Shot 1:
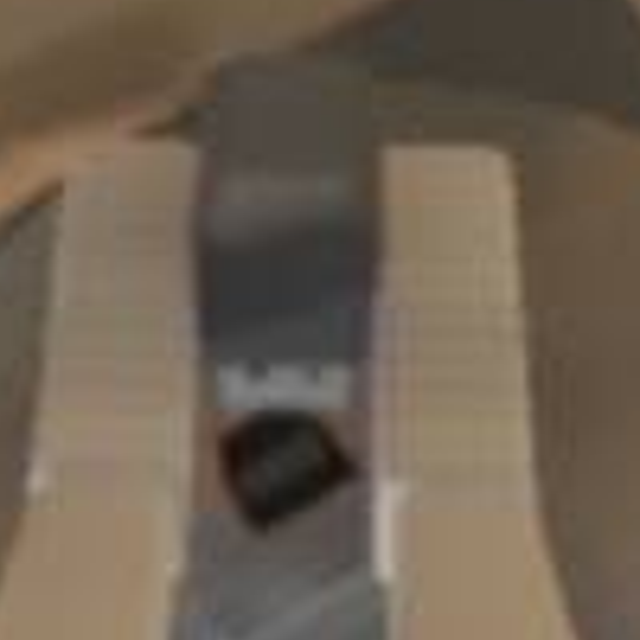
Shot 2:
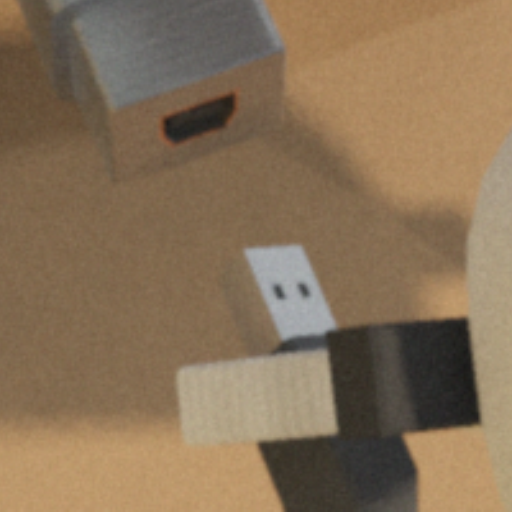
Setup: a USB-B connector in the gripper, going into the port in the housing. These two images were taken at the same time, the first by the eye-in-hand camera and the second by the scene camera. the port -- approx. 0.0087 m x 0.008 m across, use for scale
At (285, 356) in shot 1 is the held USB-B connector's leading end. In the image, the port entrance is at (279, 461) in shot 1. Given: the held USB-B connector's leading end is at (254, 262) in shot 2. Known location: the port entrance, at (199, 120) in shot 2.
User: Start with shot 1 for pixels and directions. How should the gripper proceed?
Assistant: Turn the USB-B connector 33° counterclockwise, as seen from its rear end. Shift the USB-B connector 0.5 mm left and 0.6 mm towards the camera. Then slide it straight in.
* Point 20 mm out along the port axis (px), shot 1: (277, 355)
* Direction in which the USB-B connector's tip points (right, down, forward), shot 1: [-0.02, 0.50, 0.87]
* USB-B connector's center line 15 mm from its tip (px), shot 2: (305, 384)
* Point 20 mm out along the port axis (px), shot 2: (267, 273)
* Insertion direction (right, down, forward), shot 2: [-0.35, -0.79, 0.50]
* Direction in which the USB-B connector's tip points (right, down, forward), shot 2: [-0.33, -0.80, 0.51]
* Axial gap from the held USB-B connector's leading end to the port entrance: 18.2 mm
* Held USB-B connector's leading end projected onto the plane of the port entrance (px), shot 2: (192, 123)
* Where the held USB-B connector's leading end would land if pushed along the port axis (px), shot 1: (286, 452)
